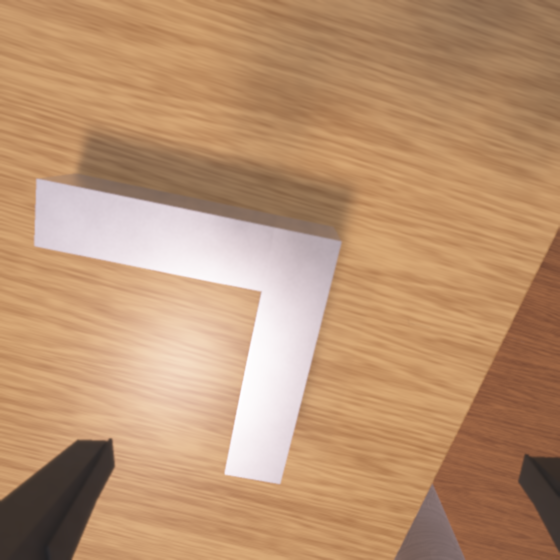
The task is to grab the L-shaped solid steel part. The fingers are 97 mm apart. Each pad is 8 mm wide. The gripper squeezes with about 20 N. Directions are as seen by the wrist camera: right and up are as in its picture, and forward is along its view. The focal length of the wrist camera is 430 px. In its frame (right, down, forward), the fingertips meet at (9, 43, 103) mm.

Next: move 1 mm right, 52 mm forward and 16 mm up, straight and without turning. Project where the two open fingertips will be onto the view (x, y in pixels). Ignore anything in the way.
(171, 349) and (442, 359)

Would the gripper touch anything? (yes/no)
no

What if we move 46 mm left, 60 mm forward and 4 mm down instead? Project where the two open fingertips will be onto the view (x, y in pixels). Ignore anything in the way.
(53, 398) and (309, 408)
